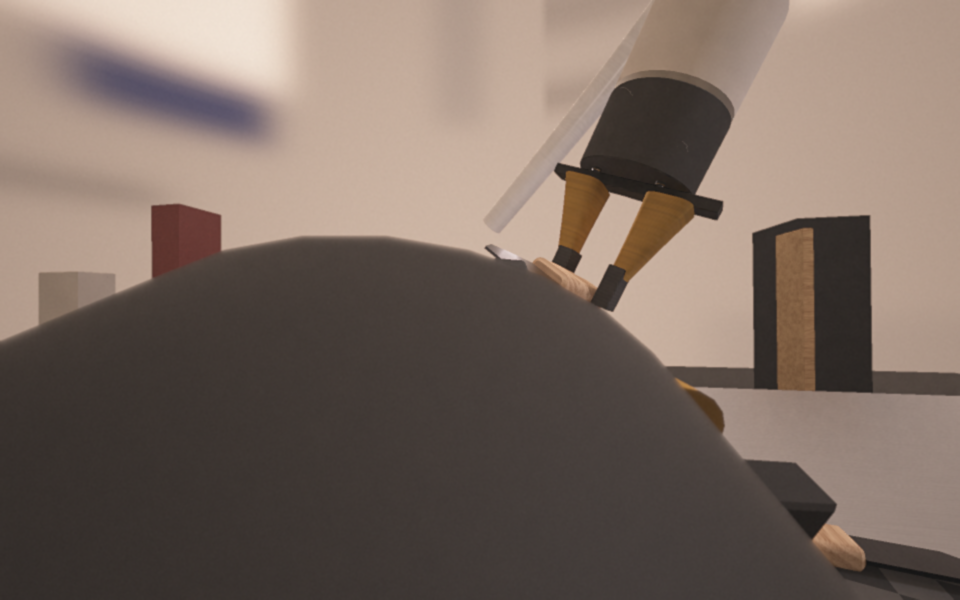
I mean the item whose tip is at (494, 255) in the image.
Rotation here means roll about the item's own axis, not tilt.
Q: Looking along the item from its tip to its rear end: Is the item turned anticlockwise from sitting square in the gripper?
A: no
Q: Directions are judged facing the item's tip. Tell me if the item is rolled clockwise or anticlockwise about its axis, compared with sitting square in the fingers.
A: clockwise
